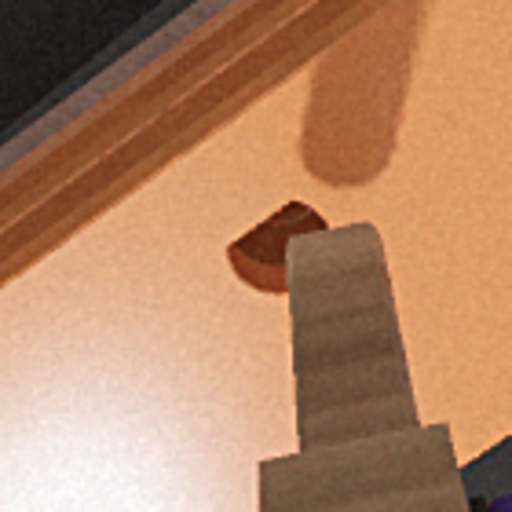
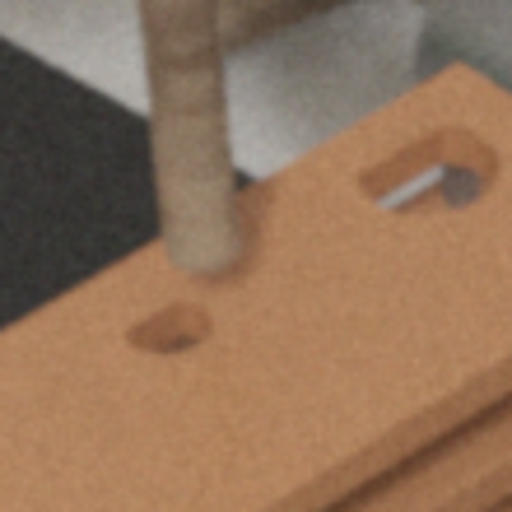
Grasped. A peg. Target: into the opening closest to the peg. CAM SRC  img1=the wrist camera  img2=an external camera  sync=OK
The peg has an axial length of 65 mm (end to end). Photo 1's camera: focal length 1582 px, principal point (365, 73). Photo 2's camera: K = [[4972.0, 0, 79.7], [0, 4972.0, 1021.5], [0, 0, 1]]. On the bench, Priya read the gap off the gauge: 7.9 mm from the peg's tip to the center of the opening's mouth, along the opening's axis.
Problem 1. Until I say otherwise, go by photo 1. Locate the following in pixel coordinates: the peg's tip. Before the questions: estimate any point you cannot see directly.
(334, 250)
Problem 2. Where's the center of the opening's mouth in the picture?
(280, 247)
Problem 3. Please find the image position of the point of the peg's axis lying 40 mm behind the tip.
(364, 477)
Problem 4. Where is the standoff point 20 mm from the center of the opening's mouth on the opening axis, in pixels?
(285, 349)
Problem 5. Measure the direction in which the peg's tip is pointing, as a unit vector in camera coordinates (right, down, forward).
[-0.07, -0.31, 0.95]
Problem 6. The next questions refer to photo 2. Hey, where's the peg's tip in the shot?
(203, 254)
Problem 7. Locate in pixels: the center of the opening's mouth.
(168, 325)
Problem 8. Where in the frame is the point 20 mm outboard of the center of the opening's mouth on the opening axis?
(154, 198)
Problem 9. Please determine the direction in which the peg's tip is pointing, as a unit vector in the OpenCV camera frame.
[0.10, 0.71, 0.70]
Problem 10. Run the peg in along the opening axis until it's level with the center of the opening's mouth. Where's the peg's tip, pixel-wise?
(208, 303)
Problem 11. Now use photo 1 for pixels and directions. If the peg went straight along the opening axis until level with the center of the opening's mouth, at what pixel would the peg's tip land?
(330, 214)
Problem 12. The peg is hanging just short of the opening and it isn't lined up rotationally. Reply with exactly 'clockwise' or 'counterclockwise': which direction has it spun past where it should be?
clockwise
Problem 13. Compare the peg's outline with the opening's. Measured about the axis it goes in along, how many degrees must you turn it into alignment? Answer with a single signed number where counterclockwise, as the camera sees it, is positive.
+25.8 degrees
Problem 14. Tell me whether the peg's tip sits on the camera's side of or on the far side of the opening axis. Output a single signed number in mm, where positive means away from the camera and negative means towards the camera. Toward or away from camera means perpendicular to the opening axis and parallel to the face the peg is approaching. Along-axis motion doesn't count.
-3.2
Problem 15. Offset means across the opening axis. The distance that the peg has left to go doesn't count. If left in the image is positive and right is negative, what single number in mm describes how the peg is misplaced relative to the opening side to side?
-5.4 mm
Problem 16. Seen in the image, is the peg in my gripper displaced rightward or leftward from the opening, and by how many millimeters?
Rightward, 5.4 mm
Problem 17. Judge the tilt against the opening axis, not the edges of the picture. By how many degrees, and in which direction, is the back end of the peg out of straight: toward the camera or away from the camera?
3.3°, toward the camera
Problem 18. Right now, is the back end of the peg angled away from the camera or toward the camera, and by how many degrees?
Toward the camera, 3.3 degrees
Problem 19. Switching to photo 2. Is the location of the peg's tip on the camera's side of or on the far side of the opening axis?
far side
